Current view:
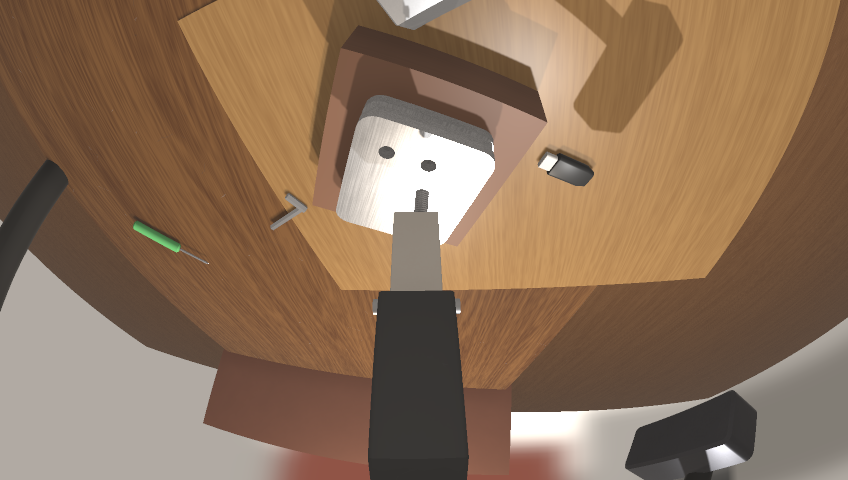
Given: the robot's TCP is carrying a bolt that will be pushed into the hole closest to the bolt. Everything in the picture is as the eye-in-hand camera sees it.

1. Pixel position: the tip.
x=422, y=192
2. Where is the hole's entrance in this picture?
x=428, y=165
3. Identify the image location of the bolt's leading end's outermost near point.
x=422, y=189
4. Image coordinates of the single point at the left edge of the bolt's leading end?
x=415, y=191
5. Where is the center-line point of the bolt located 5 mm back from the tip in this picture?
x=421, y=202
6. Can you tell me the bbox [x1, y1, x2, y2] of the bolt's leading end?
[415, 188, 429, 195]
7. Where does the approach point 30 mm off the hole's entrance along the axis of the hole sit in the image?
x=422, y=214
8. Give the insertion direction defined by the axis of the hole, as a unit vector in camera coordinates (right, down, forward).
[0.09, -0.80, 0.60]
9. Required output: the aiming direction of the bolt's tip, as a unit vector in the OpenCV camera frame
[0.07, -0.93, 0.35]
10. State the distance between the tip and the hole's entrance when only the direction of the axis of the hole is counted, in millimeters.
16.8
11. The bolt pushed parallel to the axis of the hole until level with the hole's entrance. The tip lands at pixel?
x=426, y=166
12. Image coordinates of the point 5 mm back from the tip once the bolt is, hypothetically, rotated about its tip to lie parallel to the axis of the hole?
x=421, y=200
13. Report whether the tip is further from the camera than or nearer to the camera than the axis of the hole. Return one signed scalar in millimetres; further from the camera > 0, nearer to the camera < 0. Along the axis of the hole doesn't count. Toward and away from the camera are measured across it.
+0.8
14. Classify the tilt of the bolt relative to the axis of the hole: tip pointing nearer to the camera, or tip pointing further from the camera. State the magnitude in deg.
16 degrees nearer
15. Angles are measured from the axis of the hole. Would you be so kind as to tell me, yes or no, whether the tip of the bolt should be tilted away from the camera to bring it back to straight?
Yes
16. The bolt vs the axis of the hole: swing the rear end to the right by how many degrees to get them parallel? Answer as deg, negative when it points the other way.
-3
